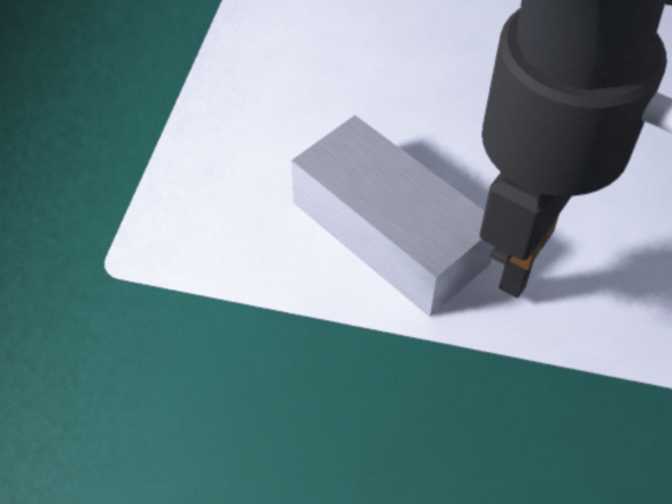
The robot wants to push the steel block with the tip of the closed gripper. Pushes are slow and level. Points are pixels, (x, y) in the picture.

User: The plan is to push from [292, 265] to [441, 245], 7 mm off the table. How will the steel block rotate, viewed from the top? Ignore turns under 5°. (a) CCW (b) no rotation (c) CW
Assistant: a
